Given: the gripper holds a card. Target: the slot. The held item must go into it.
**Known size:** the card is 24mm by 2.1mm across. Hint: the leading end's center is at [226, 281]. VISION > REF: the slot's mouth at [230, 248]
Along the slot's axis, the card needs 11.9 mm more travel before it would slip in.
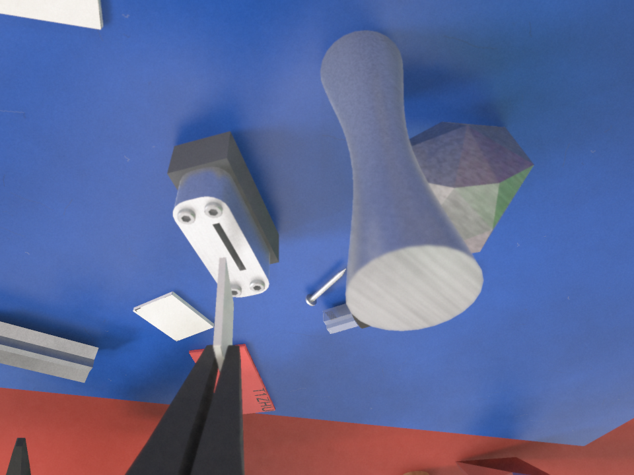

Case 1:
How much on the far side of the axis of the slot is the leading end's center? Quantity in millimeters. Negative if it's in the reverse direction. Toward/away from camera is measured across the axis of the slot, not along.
3.5
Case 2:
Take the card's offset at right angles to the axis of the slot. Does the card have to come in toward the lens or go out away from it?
in
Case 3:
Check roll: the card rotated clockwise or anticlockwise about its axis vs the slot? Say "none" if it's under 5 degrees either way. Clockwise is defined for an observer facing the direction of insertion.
clockwise
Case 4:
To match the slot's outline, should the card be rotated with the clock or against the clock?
against
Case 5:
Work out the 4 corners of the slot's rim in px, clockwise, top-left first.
[212, 224], [219, 222], [246, 269], [239, 271]
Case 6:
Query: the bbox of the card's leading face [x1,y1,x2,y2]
[219, 256, 233, 304]
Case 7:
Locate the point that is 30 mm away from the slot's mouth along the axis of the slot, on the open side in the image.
[222, 322]
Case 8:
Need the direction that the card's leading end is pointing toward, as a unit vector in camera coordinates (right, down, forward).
[-0.08, -0.70, 0.70]
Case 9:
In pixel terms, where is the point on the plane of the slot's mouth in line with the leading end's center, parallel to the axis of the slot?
[229, 254]
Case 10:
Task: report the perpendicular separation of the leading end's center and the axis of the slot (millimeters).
3.5
